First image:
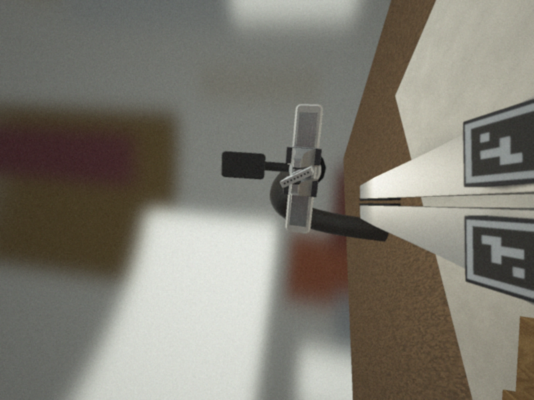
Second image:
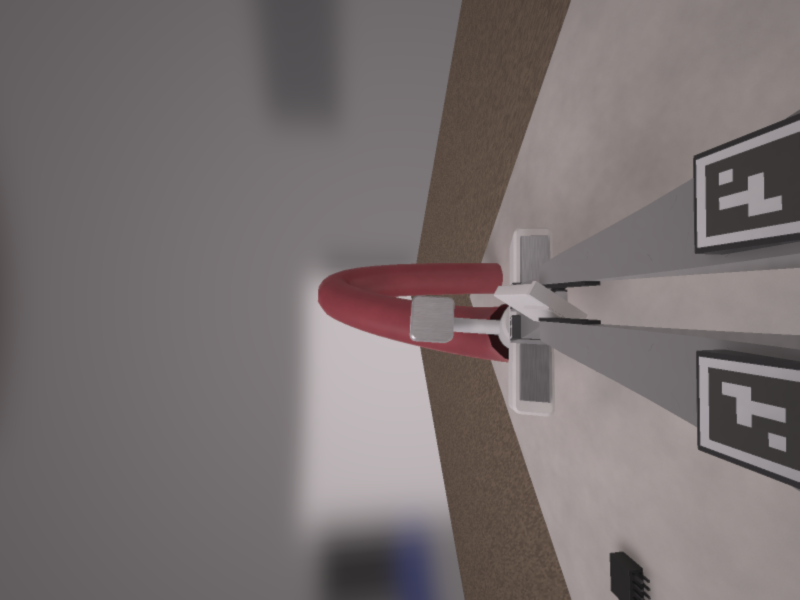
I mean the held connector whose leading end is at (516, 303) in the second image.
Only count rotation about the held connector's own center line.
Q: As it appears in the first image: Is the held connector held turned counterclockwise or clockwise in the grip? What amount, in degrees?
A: 30 deg counterclockwise
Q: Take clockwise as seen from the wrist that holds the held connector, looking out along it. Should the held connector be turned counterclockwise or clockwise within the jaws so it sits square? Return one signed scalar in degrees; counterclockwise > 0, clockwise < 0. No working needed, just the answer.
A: +30
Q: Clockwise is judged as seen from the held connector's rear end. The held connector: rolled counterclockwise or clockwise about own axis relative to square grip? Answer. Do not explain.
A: Clockwise
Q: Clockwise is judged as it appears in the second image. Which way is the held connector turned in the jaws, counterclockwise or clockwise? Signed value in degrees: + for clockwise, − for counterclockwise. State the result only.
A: +30
